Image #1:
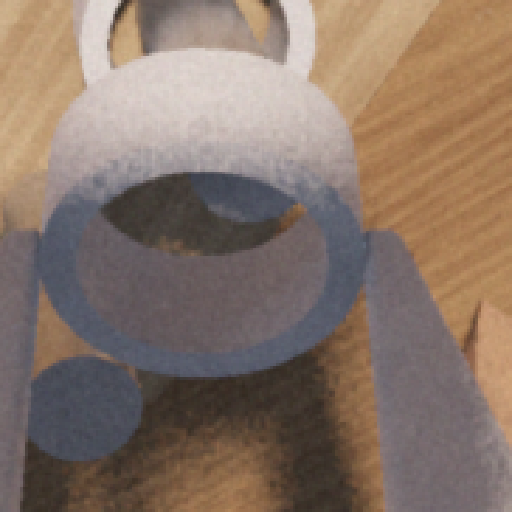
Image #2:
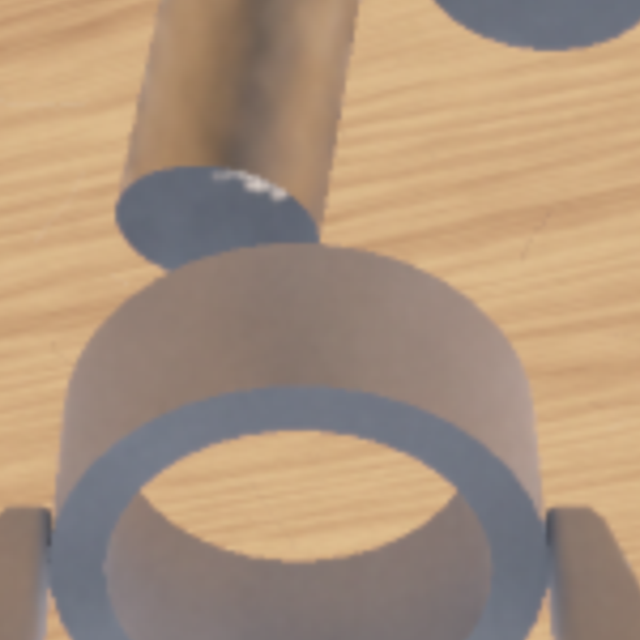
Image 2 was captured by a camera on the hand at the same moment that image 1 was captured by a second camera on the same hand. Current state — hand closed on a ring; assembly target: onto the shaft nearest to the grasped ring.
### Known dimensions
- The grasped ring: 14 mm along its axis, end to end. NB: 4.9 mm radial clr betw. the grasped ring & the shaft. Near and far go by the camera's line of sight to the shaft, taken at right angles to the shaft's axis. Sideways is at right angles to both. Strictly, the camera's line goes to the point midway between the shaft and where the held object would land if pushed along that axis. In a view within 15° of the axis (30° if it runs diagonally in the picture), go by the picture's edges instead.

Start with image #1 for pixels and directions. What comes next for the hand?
Swing the ring's tail end 14° right and 15° towards the camera, pivoting on its leading end. Shift the ring 4.9 mm right and 6.7 mm away from the camera. Then slide it straight on.
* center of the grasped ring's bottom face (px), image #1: (202, 170)
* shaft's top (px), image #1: (252, 164)
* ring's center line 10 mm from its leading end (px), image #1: (202, 239)
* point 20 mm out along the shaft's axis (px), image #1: (287, 242)
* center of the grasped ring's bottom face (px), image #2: (298, 429)
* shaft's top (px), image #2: (216, 228)
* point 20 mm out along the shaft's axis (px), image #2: (166, 494)
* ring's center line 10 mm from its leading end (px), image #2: (298, 535)
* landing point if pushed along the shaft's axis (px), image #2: (323, 279)
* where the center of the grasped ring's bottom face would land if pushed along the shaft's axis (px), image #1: (186, 128)
